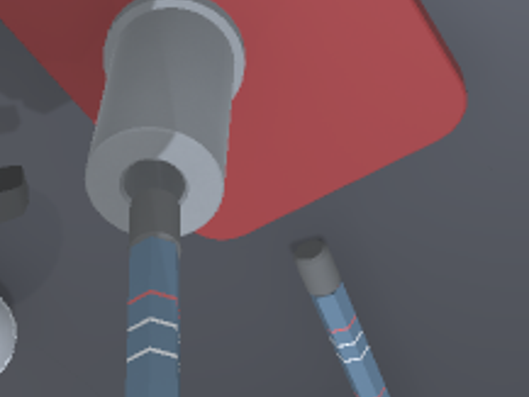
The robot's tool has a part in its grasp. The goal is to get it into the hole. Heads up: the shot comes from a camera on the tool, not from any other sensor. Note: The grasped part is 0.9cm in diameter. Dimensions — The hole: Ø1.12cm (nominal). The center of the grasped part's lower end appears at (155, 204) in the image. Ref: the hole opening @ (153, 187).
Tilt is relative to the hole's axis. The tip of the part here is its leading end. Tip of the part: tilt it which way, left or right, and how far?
6° to the right

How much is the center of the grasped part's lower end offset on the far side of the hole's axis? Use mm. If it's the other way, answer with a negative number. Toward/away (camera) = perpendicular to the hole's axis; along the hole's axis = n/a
1
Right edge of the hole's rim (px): (184, 192)
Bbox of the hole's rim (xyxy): [122, 161, 184, 211]
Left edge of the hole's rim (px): (122, 181)
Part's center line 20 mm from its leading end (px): (154, 285)
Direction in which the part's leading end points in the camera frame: [0.00, -0.77, 0.63]
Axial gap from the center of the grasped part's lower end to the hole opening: 4 mm
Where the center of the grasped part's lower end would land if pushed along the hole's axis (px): (157, 191)
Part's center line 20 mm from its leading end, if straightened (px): (143, 282)
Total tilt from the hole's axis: 6°
